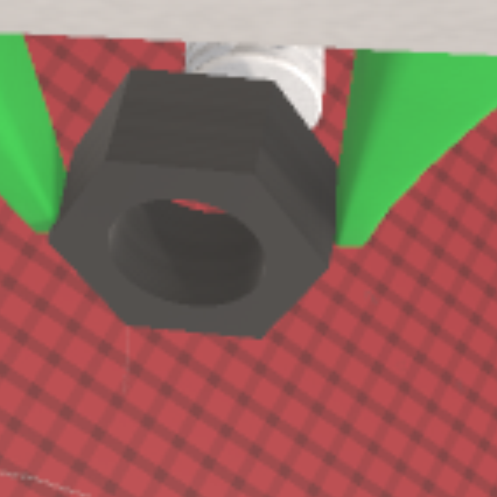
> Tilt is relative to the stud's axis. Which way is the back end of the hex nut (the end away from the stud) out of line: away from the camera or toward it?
Toward it
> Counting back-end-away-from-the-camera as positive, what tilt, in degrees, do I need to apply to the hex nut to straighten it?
4 degrees
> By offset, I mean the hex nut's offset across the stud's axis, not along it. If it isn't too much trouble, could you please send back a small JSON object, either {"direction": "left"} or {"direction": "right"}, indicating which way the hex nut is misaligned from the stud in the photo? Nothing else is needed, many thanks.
{"direction": "left"}
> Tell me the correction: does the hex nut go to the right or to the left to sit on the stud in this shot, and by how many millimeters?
To the right, 4.3 millimeters
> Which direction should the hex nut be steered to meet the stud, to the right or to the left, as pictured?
It should be steered to the right.
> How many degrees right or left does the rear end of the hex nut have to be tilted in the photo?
7° right.
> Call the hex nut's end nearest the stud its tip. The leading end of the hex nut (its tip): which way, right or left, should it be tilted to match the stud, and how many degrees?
Left, 7°
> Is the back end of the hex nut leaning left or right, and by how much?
Left, 7°
